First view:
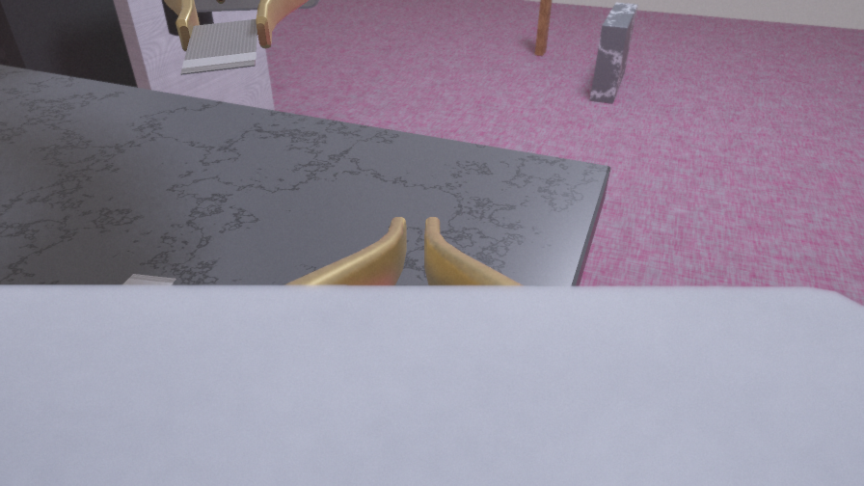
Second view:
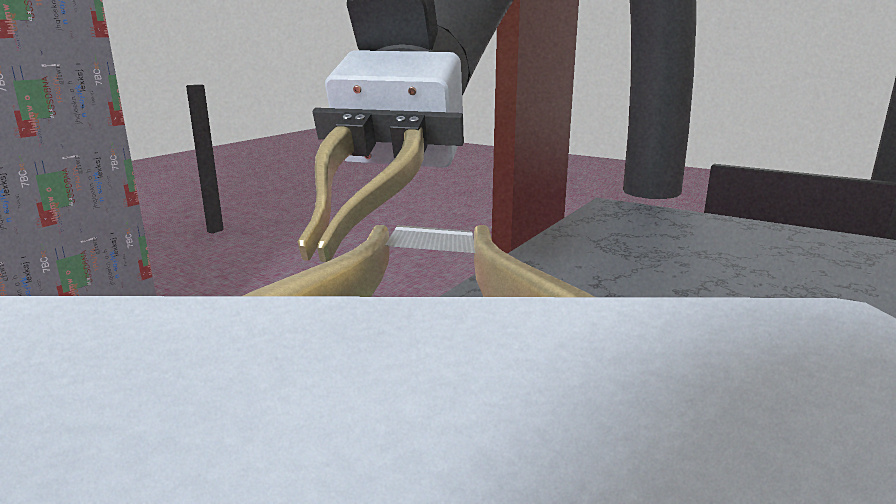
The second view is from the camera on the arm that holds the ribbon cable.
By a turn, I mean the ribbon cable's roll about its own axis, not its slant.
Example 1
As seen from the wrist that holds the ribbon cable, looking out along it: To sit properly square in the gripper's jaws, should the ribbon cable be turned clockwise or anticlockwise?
Anticlockwise
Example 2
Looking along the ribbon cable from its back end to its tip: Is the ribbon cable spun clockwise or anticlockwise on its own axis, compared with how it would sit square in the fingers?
Clockwise
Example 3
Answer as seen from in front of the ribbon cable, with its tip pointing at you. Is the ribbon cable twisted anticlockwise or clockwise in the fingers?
Anticlockwise
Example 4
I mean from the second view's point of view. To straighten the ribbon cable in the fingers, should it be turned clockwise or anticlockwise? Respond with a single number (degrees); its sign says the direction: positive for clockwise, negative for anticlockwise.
-4
